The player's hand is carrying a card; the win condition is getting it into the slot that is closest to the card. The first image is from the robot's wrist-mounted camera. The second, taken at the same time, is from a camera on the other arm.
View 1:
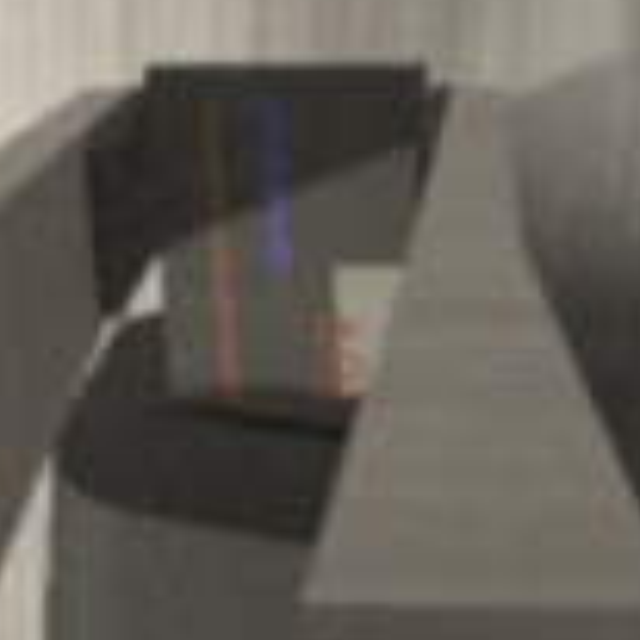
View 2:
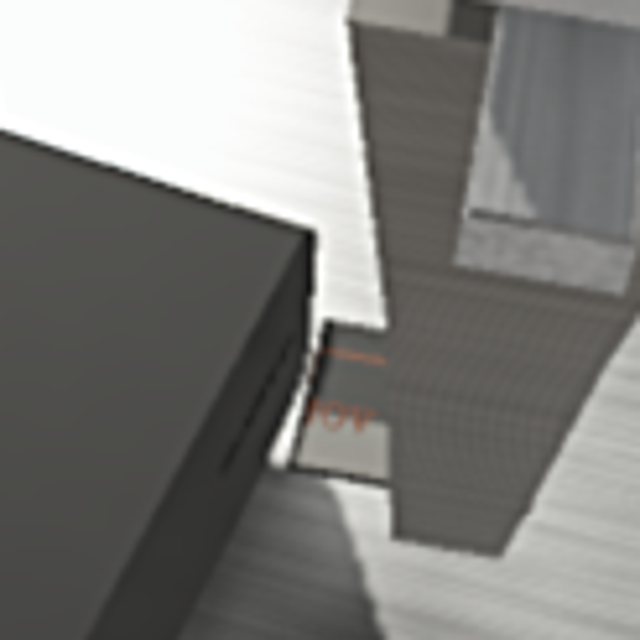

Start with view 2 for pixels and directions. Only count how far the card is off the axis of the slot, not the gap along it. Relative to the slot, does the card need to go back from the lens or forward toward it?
Back from the lens, 7.0 mm.
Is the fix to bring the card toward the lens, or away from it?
Away from the lens, 7.0 mm.
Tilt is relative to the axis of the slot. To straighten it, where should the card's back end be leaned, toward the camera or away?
It should be leaned toward the camera.
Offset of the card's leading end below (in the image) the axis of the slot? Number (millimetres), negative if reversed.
-3.3
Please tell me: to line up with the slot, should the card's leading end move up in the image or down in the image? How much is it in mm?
Down, 3.3 mm
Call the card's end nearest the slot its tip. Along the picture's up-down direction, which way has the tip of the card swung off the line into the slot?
Downward
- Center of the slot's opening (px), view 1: (295, 426)
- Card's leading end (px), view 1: (304, 405)
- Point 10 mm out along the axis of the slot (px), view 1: (308, 334)
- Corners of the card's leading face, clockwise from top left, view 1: (177, 397), (437, 401), (435, 412), (172, 408)
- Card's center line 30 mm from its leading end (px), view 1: (285, 86)
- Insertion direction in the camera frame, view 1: [-0.18, 0.92, 0.34]
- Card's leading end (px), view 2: (304, 391)
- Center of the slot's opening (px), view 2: (259, 401)
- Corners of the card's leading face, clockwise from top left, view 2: (322, 316), (321, 325), (285, 470), (286, 461)
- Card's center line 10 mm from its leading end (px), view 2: (378, 405)
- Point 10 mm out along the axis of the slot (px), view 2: (327, 425)
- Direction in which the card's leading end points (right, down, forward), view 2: [-0.98, -0.17, 0.11]
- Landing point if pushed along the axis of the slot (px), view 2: (257, 374)
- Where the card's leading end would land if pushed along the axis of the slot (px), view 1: (295, 468)
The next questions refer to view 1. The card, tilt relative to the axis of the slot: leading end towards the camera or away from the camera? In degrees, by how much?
Towards, 2°
